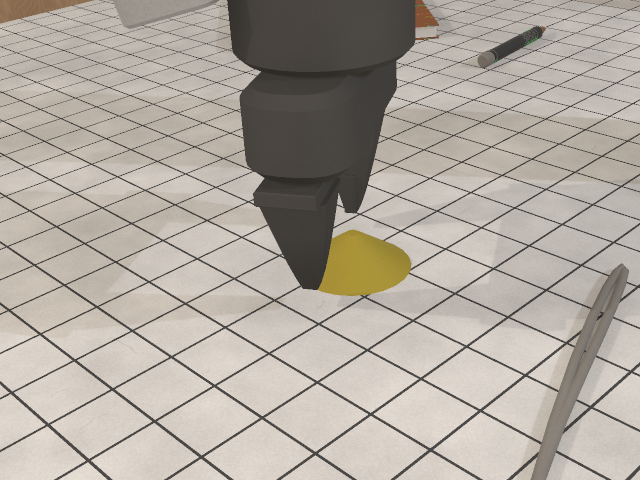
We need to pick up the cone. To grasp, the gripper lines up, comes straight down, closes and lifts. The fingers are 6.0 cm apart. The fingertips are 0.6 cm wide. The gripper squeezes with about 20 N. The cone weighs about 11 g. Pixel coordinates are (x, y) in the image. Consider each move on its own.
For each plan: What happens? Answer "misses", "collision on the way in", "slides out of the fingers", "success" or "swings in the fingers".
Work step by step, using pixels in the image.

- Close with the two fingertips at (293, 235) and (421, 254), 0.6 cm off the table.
Way in: clear.
The fingers overlap it by 0.9 cm from their tips.
They meet a corner or a slope.
That's too steep for friction to hold.
Answer: slides out of the fingers

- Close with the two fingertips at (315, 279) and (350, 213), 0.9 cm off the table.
Way in: clear.
The fingers overlap it by 0.5 cm from their tips.
They meet a corner or a slope.
That's too steep for friction to hold.
Answer: slides out of the fingers
